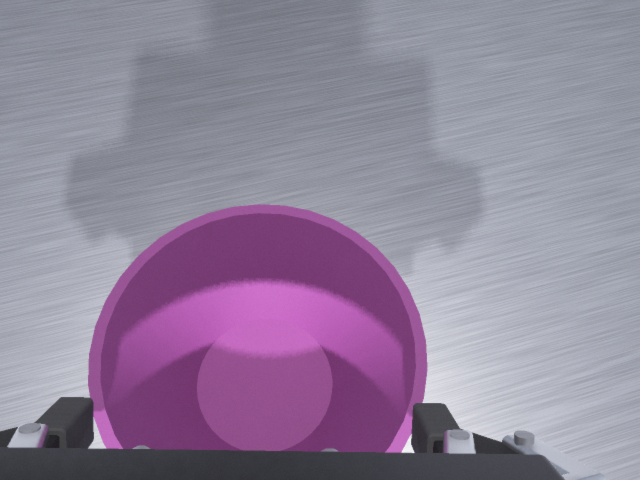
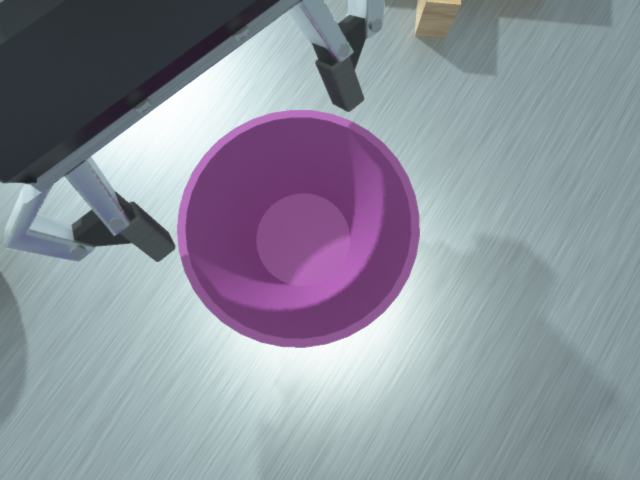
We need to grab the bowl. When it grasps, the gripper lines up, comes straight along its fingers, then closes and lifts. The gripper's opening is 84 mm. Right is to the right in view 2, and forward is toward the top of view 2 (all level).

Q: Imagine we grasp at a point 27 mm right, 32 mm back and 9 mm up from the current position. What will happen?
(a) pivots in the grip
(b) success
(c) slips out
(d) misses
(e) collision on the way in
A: d
